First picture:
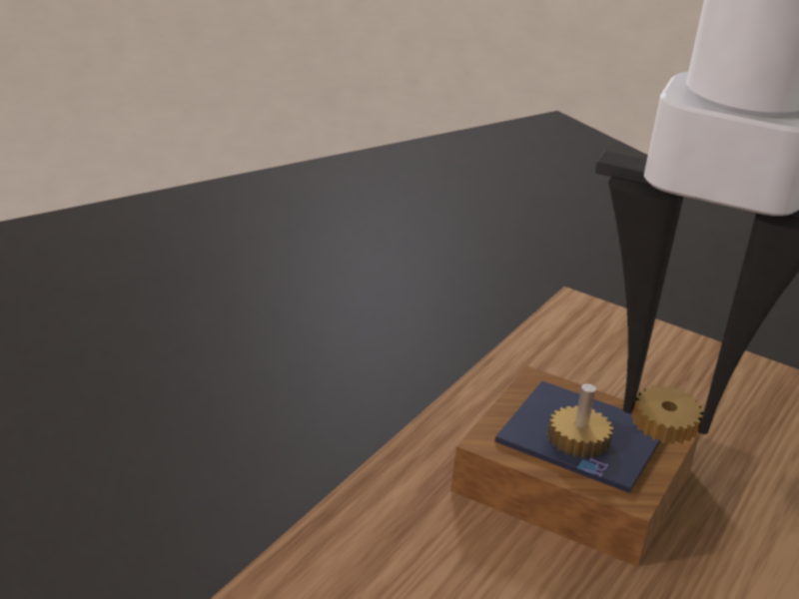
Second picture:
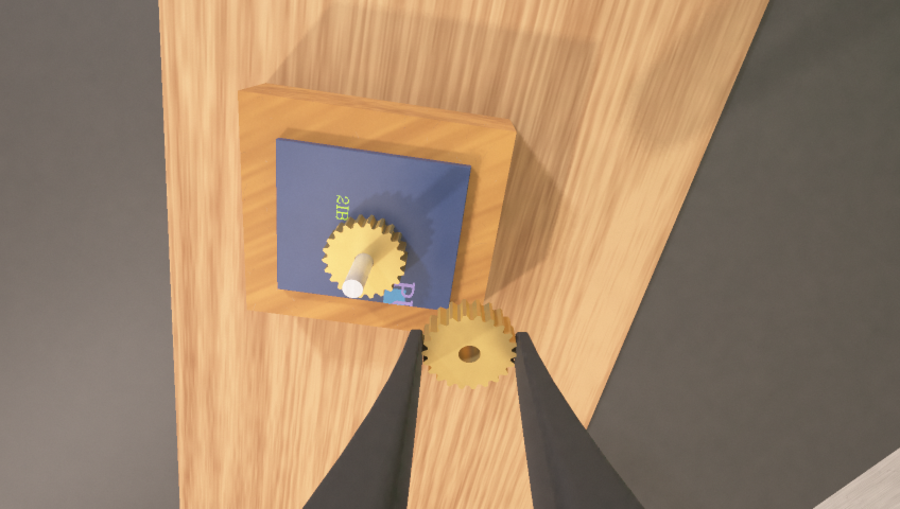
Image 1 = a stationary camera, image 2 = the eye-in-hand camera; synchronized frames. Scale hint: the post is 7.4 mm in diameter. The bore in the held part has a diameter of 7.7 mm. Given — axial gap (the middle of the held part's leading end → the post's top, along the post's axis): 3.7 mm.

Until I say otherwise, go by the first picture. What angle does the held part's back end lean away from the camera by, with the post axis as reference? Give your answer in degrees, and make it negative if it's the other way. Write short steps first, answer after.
If it were straight, the held part would be seen about 57° from end-on
It's seen about 52° from end-on
Its back end leans 57 - 52 = 5° nearer to the camera, so its leading end points further from the camera
Answer: -5
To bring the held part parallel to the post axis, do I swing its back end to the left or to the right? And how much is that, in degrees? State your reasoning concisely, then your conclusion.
Leading end at (665, 421)
10 mm back along its center line: (669, 405)
If it were straight, that would be at (669, 404)
The difference has a component of 0.4 px to the right
At about 2.13 px/mm, that's 0.4 / 2.13 = 0.2 mm
Its back end leans asin(0.2 / 10) = 1° that way, so its leading end points to the left
Answer: 1 deg left
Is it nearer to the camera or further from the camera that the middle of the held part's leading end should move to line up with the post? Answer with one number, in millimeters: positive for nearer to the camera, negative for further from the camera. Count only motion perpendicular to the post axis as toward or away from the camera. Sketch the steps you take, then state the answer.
The first picture: leading end at (665, 421), post at (588, 387)
The second picture: leading end at (468, 336), post at (352, 288)
Let g be the gap along the axis, d the offset away from the first picture's camera, and s the offset to the right in the first picture
s ≈ 40.0 mm
In the first picture it looks -8.4 mm out along the axis: 0.84 g + 0.54 d - 0.02 s = -8.4
In the second picture it looks 0.5 mm out along the axis: 0.51 g - 0.76 d - 0.41 s = 0.5
Solving: g = 3.7 mm, d = -19.8 mm
Answer: -19.8
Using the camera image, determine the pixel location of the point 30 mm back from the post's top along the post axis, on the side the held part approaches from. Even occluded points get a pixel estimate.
(598, 338)
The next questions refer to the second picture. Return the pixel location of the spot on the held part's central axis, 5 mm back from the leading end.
(468, 345)
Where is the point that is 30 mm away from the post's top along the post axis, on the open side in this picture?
(332, 335)
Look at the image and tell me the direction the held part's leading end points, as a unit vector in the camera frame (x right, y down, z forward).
[-0.01, -0.51, 0.86]
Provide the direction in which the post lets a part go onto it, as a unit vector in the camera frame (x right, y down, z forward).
[0.02, -0.43, 0.90]
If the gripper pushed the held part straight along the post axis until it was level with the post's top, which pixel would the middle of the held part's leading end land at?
(468, 331)
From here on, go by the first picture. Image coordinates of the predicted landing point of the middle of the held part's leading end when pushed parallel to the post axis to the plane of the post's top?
(663, 427)
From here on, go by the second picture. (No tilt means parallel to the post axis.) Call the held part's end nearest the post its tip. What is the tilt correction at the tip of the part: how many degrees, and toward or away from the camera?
5° away from the camera
